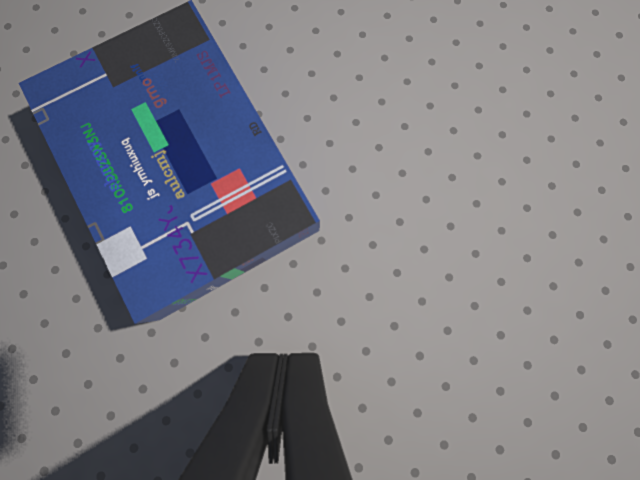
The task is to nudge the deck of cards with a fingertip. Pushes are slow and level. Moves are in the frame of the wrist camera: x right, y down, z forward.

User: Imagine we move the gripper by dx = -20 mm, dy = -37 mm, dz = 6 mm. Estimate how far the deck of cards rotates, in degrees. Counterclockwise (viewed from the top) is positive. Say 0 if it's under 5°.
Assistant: 0
